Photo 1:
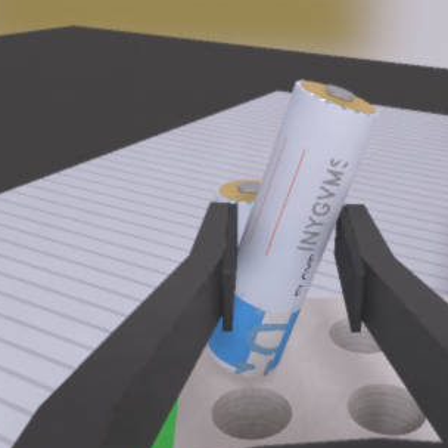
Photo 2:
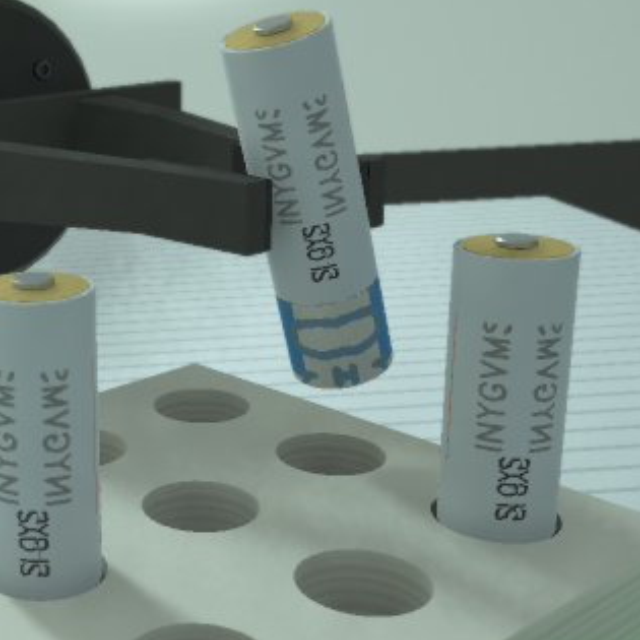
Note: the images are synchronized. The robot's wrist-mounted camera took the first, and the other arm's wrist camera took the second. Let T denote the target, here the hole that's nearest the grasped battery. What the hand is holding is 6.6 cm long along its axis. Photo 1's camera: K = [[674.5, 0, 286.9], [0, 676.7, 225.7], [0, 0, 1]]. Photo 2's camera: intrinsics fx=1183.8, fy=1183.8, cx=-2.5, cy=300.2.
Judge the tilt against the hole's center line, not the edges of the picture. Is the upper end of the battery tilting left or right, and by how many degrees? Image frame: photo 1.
Right, 18 degrees

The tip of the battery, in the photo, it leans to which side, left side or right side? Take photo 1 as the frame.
left

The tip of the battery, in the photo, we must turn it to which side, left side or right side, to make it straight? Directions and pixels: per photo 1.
right

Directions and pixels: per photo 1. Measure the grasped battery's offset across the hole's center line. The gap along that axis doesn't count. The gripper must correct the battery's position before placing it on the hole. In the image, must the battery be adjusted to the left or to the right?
To the right

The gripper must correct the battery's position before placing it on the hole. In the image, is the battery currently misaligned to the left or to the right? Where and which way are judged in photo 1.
To the left
